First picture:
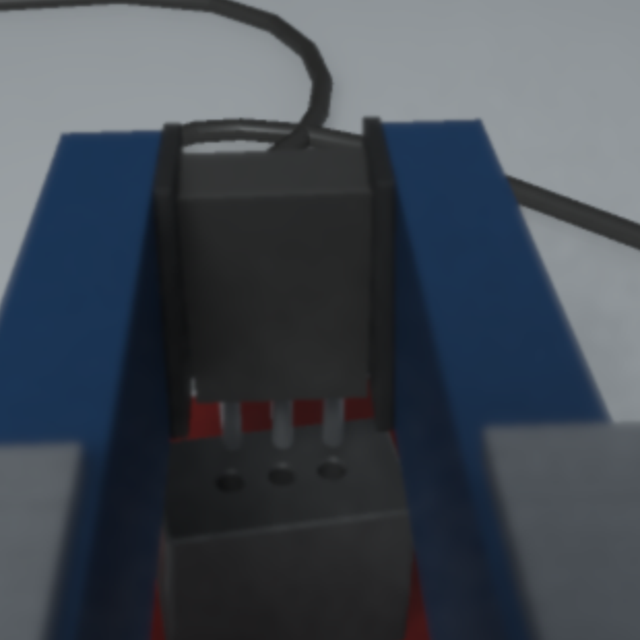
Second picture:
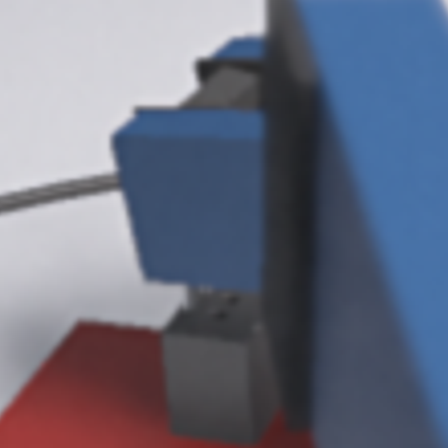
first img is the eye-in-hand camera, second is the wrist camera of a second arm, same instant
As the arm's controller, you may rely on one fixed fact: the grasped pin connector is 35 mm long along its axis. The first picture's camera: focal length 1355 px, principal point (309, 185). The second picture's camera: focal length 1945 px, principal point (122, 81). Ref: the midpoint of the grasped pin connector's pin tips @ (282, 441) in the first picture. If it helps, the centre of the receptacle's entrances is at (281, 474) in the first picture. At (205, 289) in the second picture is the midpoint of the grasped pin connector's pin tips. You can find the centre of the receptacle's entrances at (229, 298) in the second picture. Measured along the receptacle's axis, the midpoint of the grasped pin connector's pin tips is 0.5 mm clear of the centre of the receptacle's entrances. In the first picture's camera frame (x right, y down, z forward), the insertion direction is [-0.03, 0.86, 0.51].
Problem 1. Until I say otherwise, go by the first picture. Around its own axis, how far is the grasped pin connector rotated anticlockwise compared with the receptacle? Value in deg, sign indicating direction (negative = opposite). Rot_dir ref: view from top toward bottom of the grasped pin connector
-9

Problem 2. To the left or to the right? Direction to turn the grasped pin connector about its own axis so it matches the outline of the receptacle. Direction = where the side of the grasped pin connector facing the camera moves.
Right

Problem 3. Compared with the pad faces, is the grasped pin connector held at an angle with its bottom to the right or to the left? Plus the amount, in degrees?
0°

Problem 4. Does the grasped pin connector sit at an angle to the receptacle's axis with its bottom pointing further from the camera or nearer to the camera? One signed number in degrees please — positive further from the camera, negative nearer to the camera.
9

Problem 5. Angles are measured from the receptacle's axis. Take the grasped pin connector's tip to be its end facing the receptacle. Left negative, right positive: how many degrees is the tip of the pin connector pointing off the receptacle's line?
2°

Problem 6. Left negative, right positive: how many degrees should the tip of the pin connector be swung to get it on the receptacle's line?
-2°

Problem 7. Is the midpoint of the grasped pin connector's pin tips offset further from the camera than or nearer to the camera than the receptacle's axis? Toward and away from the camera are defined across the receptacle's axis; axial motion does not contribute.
Further

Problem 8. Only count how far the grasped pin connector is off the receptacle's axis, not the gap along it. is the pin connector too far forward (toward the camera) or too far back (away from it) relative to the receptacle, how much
too far back, 4.3 mm
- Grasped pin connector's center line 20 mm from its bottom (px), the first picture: (278, 298)
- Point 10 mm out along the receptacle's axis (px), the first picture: (282, 395)
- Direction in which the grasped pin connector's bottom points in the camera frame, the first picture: [0.01, 0.77, 0.64]
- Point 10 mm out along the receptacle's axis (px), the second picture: (224, 240)
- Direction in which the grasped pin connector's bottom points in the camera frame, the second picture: [-0.02, 0.88, 0.47]
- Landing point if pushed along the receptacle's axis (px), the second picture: (205, 292)
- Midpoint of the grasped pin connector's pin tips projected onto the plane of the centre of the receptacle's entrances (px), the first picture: (282, 445)
